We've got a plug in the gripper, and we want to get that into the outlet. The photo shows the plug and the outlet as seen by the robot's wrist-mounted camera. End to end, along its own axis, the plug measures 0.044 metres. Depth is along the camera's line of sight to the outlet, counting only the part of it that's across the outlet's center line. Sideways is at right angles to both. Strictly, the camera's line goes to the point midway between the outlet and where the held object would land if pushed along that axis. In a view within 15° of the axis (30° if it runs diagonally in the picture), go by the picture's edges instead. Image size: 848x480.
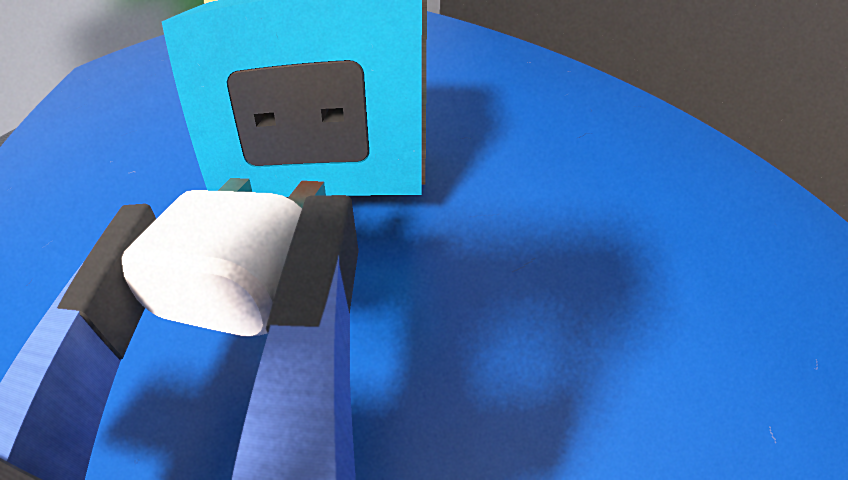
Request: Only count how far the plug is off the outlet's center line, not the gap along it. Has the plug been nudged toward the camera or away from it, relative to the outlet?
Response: Away from it
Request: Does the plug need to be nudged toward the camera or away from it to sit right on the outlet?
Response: Toward it
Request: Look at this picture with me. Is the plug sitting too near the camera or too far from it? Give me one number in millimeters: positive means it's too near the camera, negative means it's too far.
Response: -7 mm
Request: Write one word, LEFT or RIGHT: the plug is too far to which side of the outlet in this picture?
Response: RIGHT
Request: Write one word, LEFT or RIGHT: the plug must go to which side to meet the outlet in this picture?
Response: LEFT
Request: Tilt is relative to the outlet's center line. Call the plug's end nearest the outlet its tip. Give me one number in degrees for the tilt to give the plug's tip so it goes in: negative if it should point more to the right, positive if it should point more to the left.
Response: +9°
